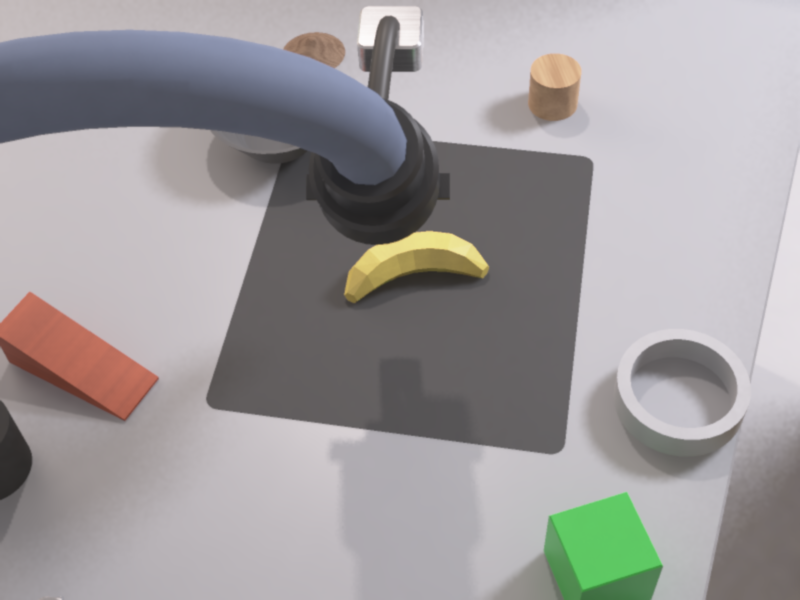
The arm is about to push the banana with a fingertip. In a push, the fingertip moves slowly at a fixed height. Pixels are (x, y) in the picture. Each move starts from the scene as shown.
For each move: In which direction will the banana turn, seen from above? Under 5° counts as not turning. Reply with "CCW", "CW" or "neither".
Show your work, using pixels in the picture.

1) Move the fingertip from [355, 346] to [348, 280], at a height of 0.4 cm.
Center of mass: [412, 259]
Looking along the push, its line passes 5.2 cm left of the center of mass.
Pushing on the left turns it clockwise.
Answer: CW

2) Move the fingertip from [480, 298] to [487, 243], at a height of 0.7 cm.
Center of mass: [412, 259]
Looking along the push, its line passes 5.7 cm right of the center of mass.
Pushing on the right turns it counterclockwise.
Answer: CCW
